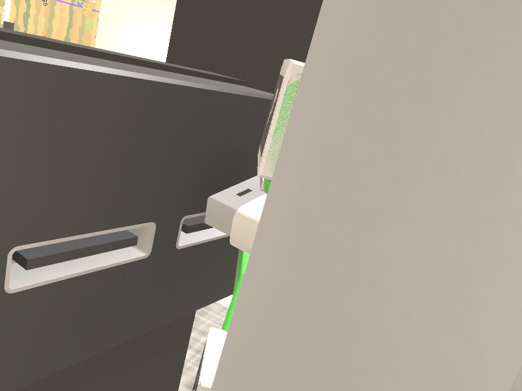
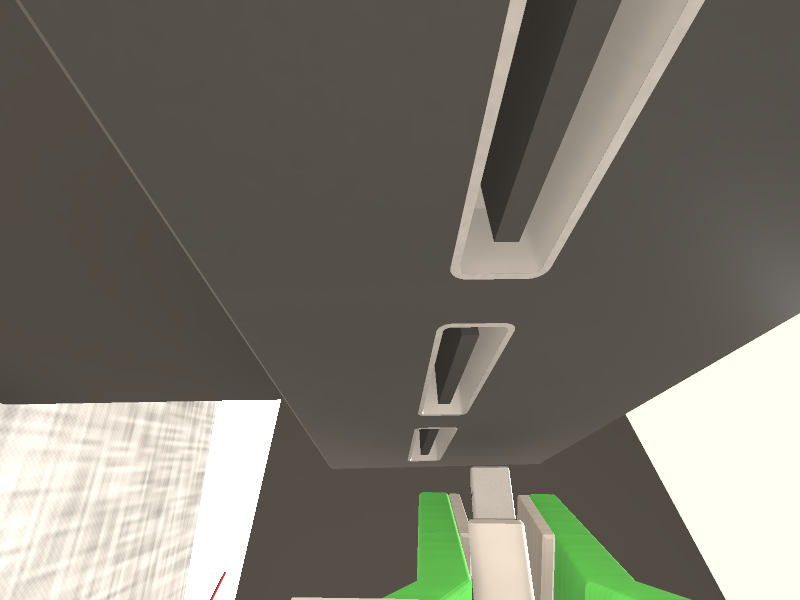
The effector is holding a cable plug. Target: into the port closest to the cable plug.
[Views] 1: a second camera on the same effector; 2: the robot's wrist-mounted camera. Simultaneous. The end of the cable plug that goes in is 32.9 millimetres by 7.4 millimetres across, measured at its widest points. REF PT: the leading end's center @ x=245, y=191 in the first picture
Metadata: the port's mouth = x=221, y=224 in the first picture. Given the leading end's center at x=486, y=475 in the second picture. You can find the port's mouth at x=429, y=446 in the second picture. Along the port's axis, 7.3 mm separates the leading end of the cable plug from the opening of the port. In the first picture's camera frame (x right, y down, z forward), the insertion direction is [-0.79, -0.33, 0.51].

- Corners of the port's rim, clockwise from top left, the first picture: x=183, y=219, x=256, y=205, x=251, y=228, x=177, y=246
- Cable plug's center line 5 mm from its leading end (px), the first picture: x=260, y=198
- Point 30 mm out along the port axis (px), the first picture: x=310, y=267
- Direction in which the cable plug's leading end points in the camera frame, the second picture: [0.01, -0.85, 0.52]
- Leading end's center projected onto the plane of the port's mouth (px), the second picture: x=481, y=443
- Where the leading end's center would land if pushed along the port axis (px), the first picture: x=224, y=183
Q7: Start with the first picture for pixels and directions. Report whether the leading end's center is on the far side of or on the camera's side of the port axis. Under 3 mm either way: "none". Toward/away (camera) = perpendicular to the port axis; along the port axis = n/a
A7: Camera's side
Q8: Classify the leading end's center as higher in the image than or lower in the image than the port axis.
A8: Higher
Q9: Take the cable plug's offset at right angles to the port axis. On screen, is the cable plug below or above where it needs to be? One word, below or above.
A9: above
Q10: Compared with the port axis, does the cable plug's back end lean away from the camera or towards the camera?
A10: Away
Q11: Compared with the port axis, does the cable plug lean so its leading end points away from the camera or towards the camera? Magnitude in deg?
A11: Towards, 4°
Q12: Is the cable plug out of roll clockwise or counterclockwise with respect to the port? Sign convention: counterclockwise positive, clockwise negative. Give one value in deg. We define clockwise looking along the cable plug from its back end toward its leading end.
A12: 11
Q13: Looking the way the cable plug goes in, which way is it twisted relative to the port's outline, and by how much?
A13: Counterclockwise, 11°
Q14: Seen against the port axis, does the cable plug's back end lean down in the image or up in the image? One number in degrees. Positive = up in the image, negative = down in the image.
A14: -1
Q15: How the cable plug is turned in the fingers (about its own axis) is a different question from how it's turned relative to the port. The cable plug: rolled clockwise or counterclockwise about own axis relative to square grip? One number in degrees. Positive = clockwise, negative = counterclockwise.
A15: -11
